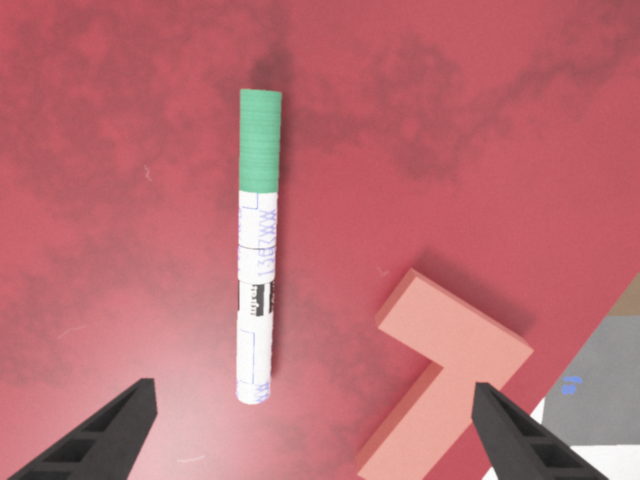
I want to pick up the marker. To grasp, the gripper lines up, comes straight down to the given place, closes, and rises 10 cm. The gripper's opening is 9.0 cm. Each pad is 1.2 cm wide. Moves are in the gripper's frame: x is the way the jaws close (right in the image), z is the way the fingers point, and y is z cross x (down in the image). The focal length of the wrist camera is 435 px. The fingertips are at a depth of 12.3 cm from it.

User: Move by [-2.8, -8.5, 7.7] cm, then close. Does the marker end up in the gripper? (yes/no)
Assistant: yes

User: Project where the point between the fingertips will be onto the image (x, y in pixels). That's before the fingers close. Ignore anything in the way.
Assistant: [250, 92]

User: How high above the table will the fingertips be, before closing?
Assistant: 0.8 cm
